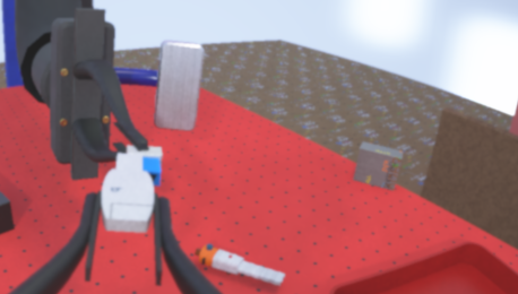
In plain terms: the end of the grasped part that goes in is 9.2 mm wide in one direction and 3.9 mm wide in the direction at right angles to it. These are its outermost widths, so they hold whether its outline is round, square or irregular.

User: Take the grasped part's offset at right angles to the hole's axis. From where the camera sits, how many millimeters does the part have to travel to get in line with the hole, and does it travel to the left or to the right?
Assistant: 6 mm, to the right
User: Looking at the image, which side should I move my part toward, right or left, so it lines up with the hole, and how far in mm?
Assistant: Right, 6 mm
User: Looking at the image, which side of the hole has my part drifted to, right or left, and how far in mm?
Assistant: Left, 6 mm
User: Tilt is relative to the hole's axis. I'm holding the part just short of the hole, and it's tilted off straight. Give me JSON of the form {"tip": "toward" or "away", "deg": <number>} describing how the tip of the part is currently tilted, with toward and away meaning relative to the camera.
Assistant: {"tip": "toward", "deg": 3.7}
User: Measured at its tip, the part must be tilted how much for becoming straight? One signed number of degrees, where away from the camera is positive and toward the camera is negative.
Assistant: +3.7°
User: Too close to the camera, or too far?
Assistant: Too close.
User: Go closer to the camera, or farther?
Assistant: Farther.
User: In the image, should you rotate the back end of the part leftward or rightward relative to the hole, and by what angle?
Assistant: Rightward, 2.1°
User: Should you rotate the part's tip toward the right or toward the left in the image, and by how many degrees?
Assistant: Toward the left, 2.1°
